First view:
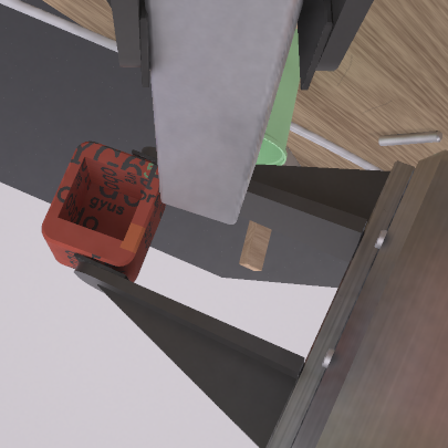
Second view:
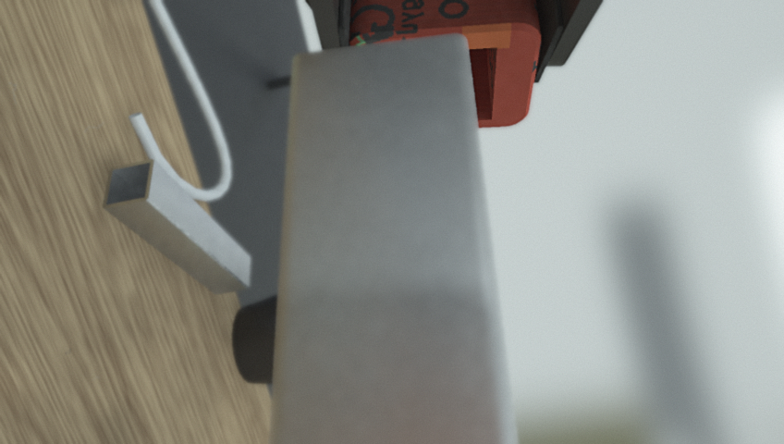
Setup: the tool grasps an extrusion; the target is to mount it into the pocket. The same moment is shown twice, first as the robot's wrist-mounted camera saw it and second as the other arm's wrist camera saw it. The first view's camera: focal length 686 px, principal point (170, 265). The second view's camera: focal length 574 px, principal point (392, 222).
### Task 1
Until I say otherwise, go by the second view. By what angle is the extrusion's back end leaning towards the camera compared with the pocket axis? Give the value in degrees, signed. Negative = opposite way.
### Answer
0
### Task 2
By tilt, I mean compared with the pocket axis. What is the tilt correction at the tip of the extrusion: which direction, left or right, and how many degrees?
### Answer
Right, 3°
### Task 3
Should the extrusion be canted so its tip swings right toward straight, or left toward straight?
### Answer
Right
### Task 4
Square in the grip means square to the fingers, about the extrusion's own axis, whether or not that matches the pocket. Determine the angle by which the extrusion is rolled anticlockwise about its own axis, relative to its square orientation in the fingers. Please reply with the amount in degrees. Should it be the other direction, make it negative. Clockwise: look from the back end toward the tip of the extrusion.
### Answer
-18
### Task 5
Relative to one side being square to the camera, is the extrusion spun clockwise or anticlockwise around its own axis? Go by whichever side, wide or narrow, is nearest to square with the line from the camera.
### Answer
anticlockwise
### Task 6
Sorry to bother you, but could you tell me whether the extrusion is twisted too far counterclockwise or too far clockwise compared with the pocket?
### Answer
Counterclockwise
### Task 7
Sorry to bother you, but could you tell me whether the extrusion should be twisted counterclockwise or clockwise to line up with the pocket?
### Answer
Clockwise
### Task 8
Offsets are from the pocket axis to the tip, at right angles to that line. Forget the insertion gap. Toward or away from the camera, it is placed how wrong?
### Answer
Too much toward the camera
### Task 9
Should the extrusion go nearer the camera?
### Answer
No
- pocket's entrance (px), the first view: (103, 198)
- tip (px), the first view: (209, 178)
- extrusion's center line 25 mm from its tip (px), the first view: (214, 137)
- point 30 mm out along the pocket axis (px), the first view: (93, 153)
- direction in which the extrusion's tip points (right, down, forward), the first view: [0.01, 0.23, 0.97]
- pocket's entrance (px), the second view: (440, 89)
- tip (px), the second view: (389, 100)
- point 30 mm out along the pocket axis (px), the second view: (443, 231)
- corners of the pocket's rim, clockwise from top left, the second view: (380, 54), (497, 47), (491, 119), (392, 124)
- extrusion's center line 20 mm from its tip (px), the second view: (394, 243)
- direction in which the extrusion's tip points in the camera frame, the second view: [-0.03, -0.89, 0.46]
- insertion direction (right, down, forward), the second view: [0.02, -0.89, 0.46]
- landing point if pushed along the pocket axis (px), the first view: (203, 212)
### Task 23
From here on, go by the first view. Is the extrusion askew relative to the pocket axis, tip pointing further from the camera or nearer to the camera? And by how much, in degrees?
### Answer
3° further
